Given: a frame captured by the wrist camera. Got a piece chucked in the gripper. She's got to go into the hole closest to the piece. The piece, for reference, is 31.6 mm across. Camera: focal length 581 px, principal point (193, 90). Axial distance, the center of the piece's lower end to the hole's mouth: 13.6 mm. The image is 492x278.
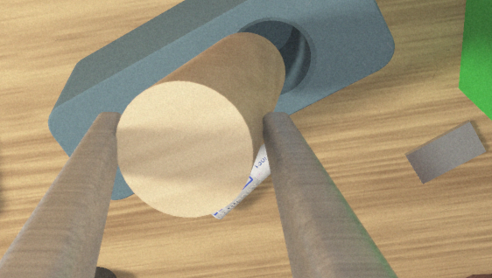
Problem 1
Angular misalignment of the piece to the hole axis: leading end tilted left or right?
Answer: Right
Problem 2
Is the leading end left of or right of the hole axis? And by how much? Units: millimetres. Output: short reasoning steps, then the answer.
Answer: Leading end at (244, 72), hole at (270, 61)
Gap along the axis ≈ 13.6 mm
Pushed straight in, it lands at (241, 60)
Its miss has a component of 27.2 px left
Scale that way ≈ 2.45 px/mm
Offset = 27.2 / 2.45 = 11.1 mm
So: 11.1 mm left
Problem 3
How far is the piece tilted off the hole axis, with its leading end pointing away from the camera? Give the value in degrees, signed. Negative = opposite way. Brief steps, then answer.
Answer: Leading end at (244, 72)
50 mm back along its center line: (222, 100)
If it were straight, that would be at (257, 132)
The difference has a component of 37.0 px closer to the camera
At about 2.89 px/mm, that's 37.0 / 2.89 = 12.8 mm
Its back end leans asin(12.8 / 50) = 15° that way, so its leading end points farther from the camera
So: +15
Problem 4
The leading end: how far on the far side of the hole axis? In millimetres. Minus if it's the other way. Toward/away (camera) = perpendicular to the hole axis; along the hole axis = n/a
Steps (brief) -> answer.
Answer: Leading end at (244, 72), hole at (270, 61)
Gap along the axis ≈ 13.6 mm
Pushed straight in, it lands at (241, 60)
Its miss has a component of 8.8 px closer to the camera
Scale that way ≈ 2.26 px/mm
Offset = 8.8 / 2.26 = 3.9 mm
So: -3.9
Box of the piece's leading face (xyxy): [204, 32, 285, 111]
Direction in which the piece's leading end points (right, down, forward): [0.22, -0.20, 0.96]
